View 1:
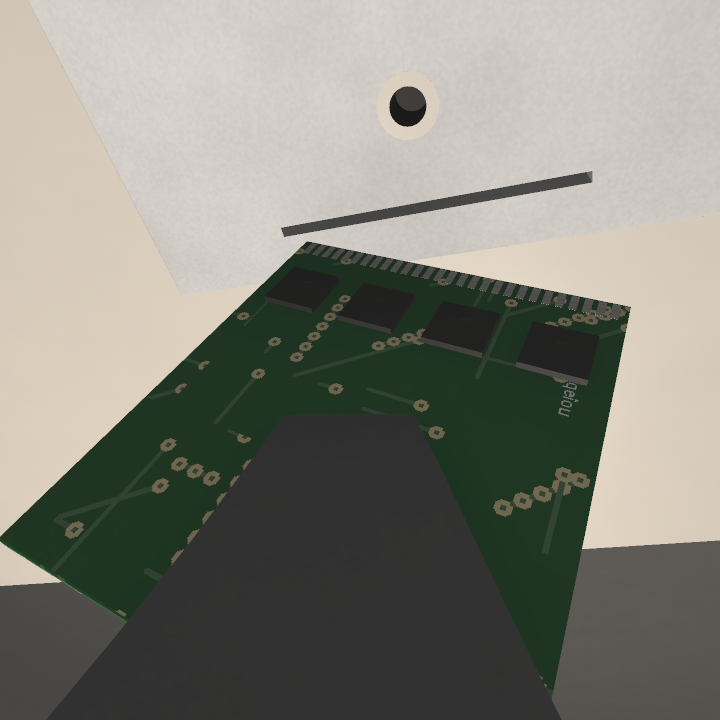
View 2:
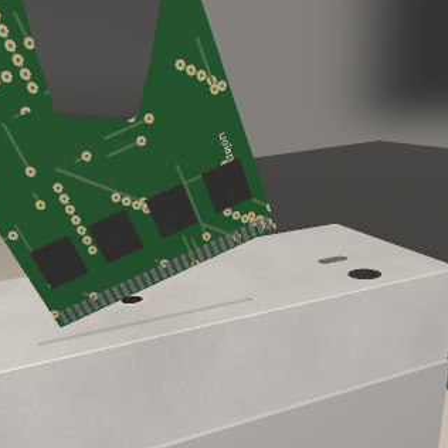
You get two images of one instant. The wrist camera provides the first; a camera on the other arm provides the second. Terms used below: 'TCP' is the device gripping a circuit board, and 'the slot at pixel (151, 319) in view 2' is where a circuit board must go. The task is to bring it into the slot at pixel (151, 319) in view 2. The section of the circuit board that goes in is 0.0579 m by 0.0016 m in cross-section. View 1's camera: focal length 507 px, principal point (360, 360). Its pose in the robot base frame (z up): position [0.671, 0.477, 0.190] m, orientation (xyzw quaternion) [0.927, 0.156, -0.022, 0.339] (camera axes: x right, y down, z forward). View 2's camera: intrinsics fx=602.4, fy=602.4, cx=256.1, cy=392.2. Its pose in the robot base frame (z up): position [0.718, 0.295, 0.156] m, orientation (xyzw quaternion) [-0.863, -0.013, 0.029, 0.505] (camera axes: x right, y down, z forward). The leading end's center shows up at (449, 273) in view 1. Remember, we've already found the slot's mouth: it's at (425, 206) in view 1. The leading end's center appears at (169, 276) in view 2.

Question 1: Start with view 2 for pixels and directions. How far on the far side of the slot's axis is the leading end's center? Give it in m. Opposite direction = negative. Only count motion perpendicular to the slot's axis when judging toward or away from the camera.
-0.0061
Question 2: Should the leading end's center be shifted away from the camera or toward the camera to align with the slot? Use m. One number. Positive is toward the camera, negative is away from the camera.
-0.0061
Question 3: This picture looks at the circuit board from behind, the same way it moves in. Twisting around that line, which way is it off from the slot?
Clockwise.
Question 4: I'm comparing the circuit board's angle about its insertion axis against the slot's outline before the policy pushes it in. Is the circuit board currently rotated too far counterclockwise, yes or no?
No.
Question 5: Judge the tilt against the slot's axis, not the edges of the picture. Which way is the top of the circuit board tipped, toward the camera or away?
toward
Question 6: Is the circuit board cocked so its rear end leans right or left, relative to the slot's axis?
left
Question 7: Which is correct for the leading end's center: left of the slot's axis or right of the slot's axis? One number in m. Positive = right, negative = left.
0.0056
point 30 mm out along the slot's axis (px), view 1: (415, 288)
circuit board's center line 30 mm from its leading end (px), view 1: (375, 389)
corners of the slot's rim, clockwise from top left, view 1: (282, 227), (589, 171), (589, 183), (286, 236)
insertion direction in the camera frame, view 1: [0.15, -0.62, 0.77]
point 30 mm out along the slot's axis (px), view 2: (136, 202)
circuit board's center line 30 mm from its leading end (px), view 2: (112, 158)
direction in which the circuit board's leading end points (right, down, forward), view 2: [0.32, 0.73, 0.61]
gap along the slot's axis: 0.0132 m
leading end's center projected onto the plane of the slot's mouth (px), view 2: (174, 326)
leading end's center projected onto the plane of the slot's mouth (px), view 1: (449, 239)
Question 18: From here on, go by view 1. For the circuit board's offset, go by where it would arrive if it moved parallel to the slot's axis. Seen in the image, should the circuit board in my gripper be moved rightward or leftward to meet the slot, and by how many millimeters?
Leftward, 5.1 mm
